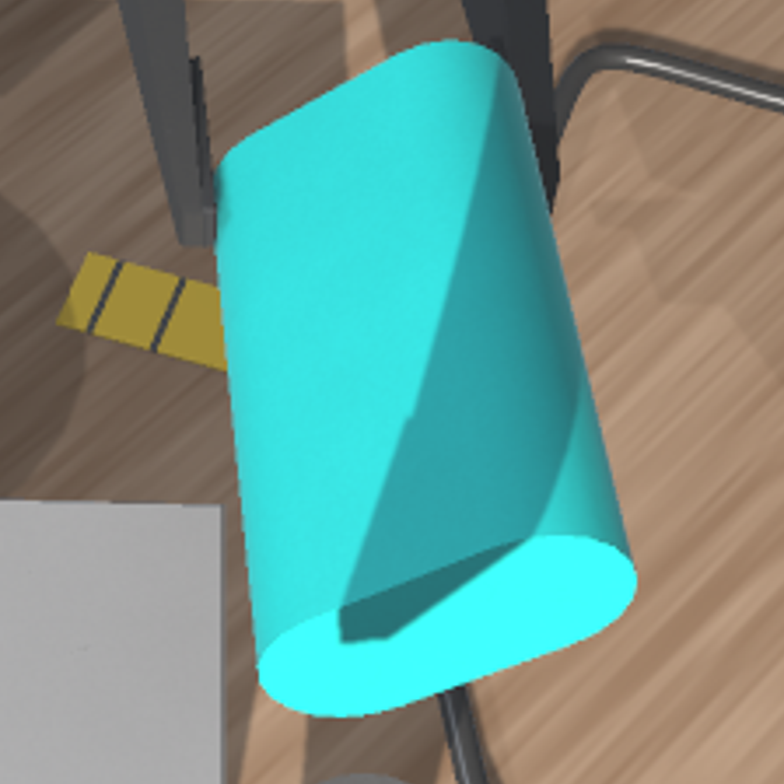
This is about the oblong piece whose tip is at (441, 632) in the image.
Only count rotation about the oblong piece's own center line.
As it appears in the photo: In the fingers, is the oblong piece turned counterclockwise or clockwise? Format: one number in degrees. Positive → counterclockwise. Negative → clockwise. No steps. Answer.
31.7
